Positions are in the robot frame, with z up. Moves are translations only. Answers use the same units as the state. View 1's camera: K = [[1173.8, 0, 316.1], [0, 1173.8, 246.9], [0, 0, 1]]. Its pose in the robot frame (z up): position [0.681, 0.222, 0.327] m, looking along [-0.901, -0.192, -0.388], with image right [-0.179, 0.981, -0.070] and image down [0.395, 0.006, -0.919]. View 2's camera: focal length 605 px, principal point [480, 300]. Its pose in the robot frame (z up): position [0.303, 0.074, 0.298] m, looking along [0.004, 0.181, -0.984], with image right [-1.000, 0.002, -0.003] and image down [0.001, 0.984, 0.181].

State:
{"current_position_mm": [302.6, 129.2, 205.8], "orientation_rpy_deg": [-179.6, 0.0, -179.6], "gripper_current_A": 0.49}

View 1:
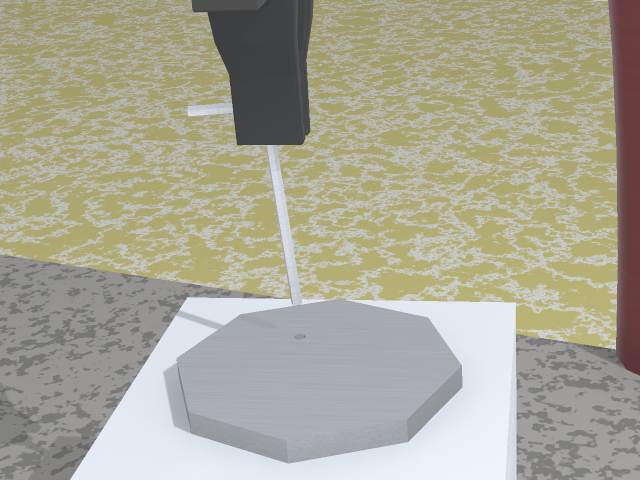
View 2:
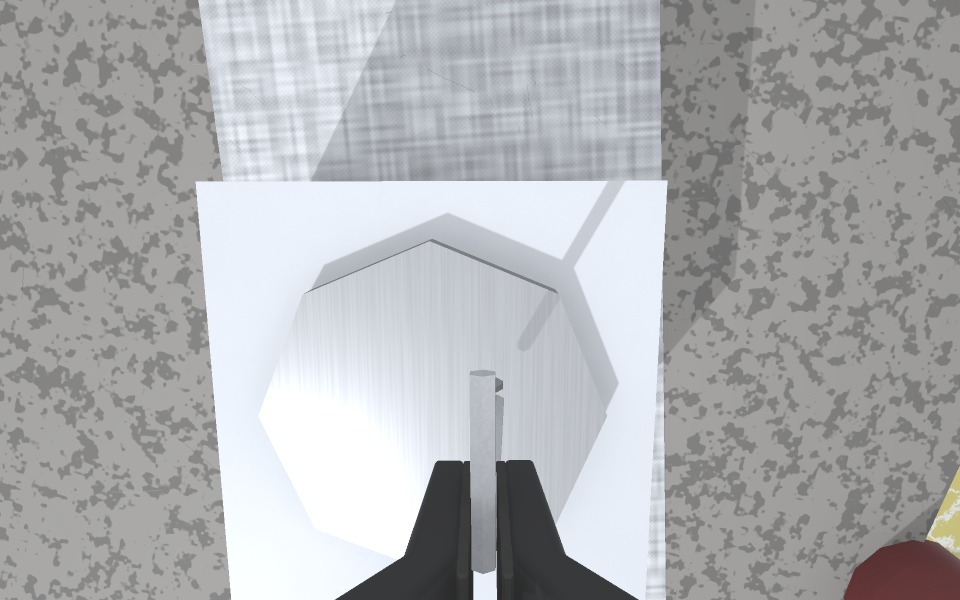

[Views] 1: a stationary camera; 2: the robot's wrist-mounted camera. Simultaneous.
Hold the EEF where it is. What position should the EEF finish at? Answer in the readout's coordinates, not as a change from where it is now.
[302.6, 129.2, 205.8]
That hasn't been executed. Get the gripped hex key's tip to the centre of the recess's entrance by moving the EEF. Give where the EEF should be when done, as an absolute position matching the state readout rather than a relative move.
[302.6, 129.1, 192.0]
